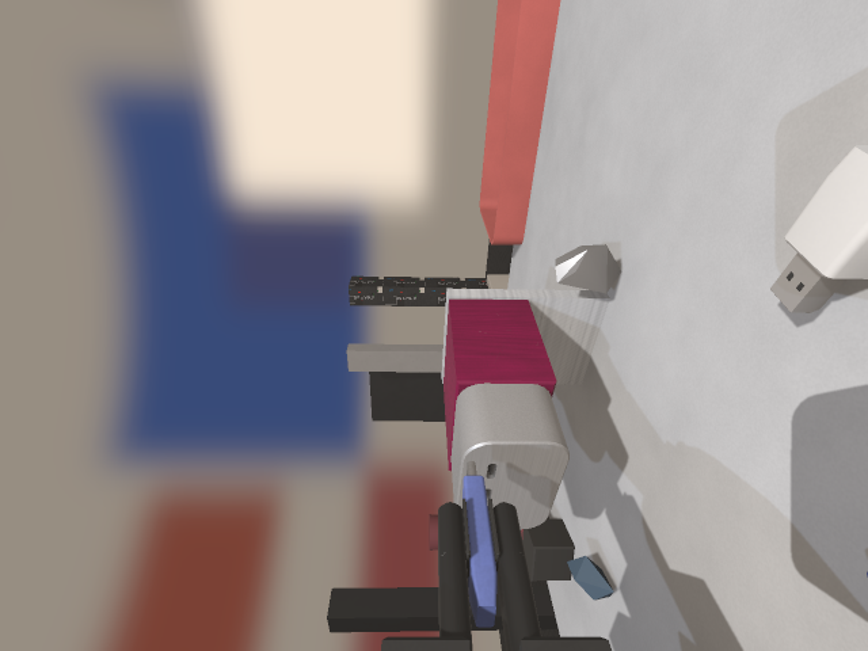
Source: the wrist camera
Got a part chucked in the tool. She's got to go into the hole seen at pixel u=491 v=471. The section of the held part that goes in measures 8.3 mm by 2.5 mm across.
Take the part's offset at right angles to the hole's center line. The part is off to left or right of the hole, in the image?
Left

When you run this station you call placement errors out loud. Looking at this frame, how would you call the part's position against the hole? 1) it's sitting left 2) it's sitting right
1

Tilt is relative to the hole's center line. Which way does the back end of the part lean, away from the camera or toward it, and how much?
Toward the camera, 8.7 degrees.

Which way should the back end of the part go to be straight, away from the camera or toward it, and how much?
Away from the camera, 8.7 degrees.

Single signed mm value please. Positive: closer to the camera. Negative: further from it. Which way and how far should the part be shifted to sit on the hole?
-16

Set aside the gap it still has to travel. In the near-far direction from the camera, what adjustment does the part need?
Move it farther from the camera.
